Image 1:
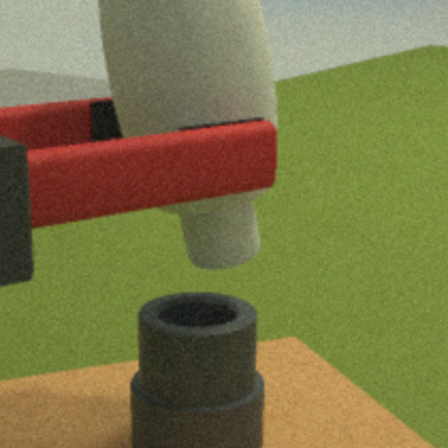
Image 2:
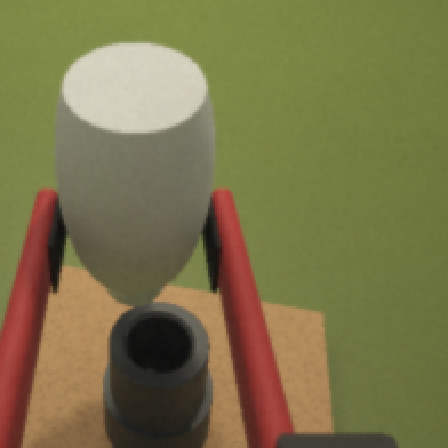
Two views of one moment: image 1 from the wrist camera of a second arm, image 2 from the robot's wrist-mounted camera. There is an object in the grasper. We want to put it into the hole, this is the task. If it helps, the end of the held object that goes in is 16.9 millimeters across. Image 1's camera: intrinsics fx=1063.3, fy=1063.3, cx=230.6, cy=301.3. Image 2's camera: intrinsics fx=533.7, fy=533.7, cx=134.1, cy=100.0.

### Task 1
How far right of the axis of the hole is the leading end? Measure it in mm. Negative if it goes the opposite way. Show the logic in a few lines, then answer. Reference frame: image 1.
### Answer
Leading end at (224, 253), hole at (197, 311)
Gap along the axis ≈ 9.7 mm
Pushed straight in, it lands at (224, 293)
Its miss has a component of 26.3 px right
Scale that way ≈ 4.4 px/mm
Offset = 26.3 / 4.4 = 6.0 mm
Answer: 6.0
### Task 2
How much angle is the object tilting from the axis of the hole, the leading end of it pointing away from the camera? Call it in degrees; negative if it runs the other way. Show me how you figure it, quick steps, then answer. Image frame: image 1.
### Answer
If it were straight, the object would be seen about 72° from end-on
It's seen about 65° from end-on
Its back end leans 72 - 65 = 7° toward the camera, so its leading end points away from the camera
Answer: 7
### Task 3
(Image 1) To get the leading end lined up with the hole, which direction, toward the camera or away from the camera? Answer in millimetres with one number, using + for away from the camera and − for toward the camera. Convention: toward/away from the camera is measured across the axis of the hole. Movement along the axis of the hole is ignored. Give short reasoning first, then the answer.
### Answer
Image 1: leading end at (224, 253), hole at (197, 311)
Image 2: leading end at (134, 279), hole at (159, 340)
Let g be the gap along the axis, d the offset away from image 1's camera, and s the offset to the right in image 1
s ≈ 6.0 mm
In image 1 it looks 13.4 mm out along the axis: 0.93 g + 0.36 d = 13.4
In image 2 it looks -7.2 mm across the axis (right is positive): -0.85 d + 0.53 s = -7.2
Solving: g = 9.7 mm, d = 12.2 mm
Answer: -12.2
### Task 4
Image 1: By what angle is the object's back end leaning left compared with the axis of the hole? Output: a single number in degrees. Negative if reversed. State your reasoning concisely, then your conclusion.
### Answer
Leading end at (224, 253)
50 mm back along its center line: (184, 38)
If it were straight, that would be at (227, 29)
The difference has a component of 42.8 px left
At about 4.75 px/mm, that's 42.8 / 4.75 = 9.0 mm
Its back end leans asin(9.0 / 50) = 10° that way, so its leading end points right
Answer: 10
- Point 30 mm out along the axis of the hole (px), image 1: (198, 179)
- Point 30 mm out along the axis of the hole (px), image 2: (161, 254)
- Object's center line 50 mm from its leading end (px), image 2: (134, 151)
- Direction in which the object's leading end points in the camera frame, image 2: [0.00, 0.76, 0.65]
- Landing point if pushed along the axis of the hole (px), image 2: (134, 304)
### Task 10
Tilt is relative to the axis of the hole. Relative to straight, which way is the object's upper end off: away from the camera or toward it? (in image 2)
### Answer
Its upper end is off toward the camera.
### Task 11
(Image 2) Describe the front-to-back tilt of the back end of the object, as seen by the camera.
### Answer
Leaning toward the camera
